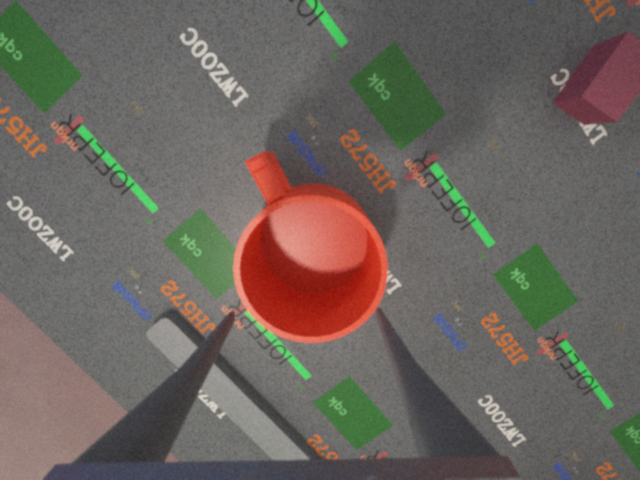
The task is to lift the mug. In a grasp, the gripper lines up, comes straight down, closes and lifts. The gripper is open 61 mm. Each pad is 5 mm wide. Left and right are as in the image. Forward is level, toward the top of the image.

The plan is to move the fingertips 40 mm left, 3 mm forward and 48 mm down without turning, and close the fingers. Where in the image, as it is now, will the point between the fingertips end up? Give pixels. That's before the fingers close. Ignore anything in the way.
(238, 272)

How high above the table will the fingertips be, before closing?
79 mm

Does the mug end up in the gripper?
No

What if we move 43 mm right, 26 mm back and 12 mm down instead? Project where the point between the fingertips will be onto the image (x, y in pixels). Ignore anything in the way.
(396, 354)

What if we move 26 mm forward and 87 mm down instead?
(311, 219)

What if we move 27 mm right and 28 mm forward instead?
(369, 252)

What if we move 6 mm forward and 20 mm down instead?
(307, 285)

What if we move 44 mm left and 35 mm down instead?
(224, 285)

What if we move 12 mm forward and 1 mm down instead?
(305, 288)

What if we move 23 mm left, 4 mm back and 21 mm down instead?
(260, 302)

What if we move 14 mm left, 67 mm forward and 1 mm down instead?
(267, 155)
